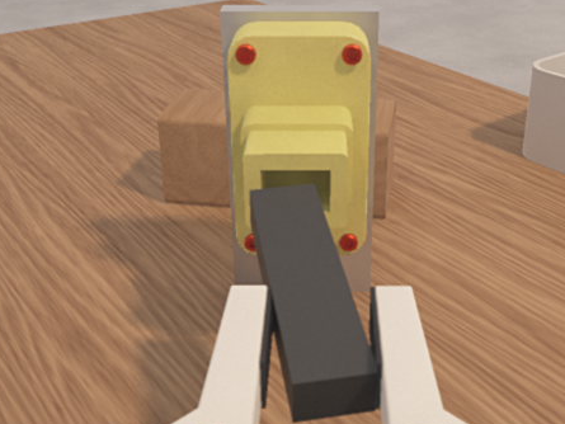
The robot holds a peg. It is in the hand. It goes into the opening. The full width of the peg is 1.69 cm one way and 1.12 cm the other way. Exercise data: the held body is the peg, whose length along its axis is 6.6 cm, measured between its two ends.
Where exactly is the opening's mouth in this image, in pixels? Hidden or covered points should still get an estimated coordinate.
(295, 191)
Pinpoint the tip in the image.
(282, 204)
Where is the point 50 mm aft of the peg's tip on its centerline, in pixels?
(319, 340)
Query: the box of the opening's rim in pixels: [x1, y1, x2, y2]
[260, 169, 330, 213]
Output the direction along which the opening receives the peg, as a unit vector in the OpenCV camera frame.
[0.00, -0.45, 0.89]
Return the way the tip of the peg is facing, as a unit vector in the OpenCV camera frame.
[-0.20, -0.57, 0.80]
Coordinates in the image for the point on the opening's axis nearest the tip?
(295, 203)
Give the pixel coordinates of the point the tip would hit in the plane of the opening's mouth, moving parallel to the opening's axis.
(283, 193)
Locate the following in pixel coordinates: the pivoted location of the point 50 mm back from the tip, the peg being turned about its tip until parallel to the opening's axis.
(272, 314)
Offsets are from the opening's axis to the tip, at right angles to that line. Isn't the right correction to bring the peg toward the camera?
Yes
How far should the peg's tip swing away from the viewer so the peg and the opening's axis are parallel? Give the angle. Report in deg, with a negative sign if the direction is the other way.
8
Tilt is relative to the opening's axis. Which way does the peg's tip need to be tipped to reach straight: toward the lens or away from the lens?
Away from the lens, by 8°.
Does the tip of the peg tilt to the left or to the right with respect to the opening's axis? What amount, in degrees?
Left, 12°
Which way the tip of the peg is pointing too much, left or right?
It points too much to the left.
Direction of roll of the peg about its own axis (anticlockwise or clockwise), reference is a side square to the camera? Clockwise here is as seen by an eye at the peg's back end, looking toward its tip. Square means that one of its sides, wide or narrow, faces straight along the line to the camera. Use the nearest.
Clockwise
